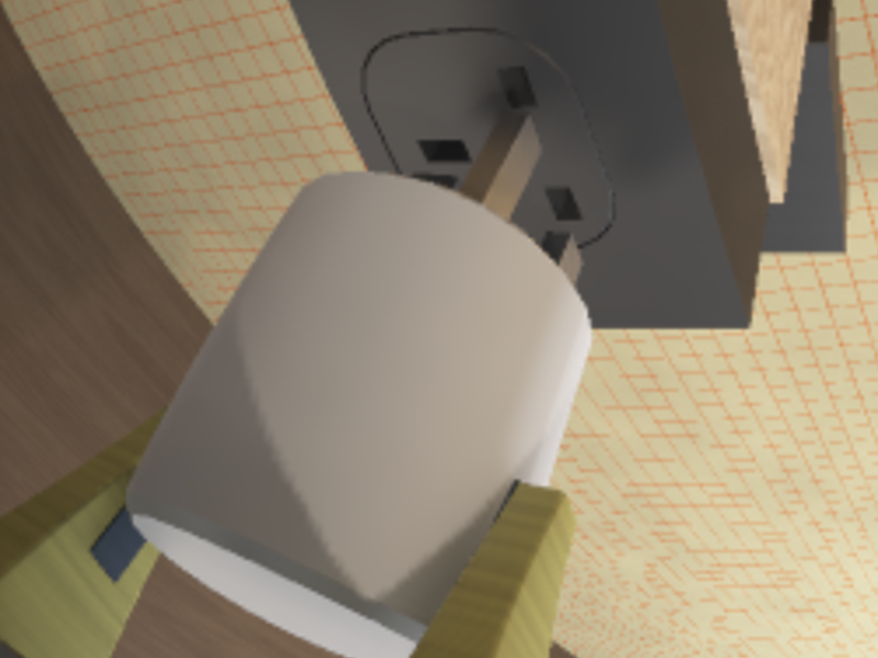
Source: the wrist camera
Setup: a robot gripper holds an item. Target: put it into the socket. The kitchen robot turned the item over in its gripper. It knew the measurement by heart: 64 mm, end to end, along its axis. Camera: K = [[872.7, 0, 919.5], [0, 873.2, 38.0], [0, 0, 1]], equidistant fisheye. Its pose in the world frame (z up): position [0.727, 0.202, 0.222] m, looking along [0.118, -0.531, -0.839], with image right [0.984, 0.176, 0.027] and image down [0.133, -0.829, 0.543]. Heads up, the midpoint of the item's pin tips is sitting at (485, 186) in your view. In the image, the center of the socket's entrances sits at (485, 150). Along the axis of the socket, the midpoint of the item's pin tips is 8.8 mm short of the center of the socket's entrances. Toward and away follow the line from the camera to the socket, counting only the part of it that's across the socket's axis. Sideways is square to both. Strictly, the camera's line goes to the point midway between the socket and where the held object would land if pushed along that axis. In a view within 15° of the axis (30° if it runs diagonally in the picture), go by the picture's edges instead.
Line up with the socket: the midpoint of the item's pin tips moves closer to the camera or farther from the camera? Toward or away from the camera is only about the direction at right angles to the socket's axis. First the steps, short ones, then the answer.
Tip at (485, 186), socket at (485, 150)
Gap along the axis ≈ 8.8 mm
Pushed straight in, it lands at (506, 146)
Its miss has a component of 14.0 px closer to the camera
Scale that way ≈ 4.53 px/mm
Offset = 14.0 / 4.53 = 3.1 mm
So: farther
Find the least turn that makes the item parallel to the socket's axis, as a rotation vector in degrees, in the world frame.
[-2, 2, 0]
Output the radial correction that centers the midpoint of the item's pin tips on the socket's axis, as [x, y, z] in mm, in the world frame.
[-3.6, -1.6, 0.0]
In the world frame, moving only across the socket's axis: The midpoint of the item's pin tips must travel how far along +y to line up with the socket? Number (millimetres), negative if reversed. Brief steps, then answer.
Move right ≈ -2.4 mm, along [0.89, -0.46, 0.00]
Move farther from the camera ≈ 3.1 mm, along [-0.46, -0.89, 0.00]
y: -2.4 × -0.46 + 3.1 × -0.89 = -1.7 mm
So: -1.7
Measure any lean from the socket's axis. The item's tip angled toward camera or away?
toward
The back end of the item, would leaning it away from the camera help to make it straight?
No
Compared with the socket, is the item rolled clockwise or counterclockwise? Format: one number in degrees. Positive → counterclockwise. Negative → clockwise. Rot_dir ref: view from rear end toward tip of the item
-4
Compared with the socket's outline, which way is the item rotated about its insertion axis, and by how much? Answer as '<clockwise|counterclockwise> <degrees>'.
clockwise 4
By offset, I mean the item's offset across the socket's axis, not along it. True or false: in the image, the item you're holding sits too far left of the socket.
False
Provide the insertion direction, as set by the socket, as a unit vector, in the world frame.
[0.00, 0.00, -1.00]
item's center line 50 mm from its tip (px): (341, 501)
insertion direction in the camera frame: [-0.03, -0.54, 0.84]
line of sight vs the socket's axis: 47°
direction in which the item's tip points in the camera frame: [0.02, -0.57, 0.82]
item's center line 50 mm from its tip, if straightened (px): (350, 498)
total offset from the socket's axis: 3.9 mm
